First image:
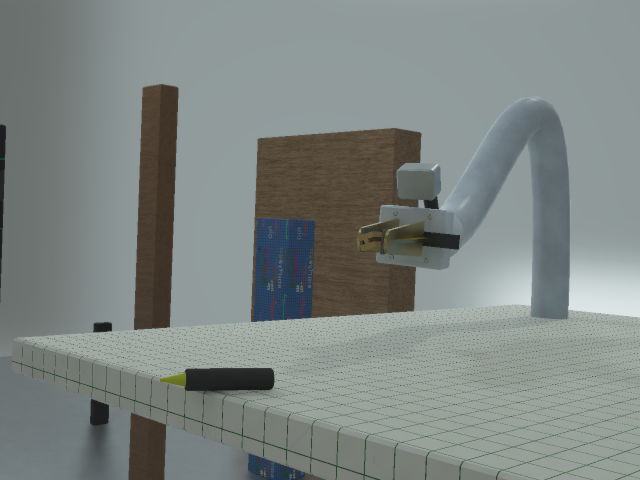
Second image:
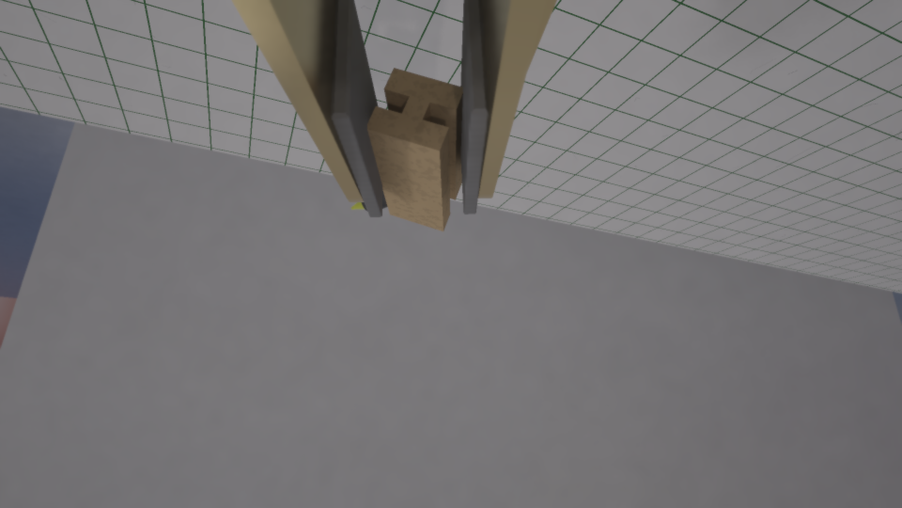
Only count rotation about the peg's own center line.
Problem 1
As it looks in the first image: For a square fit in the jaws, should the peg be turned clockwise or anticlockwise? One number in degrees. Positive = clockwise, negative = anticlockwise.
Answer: 21
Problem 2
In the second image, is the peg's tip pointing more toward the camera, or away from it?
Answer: Away
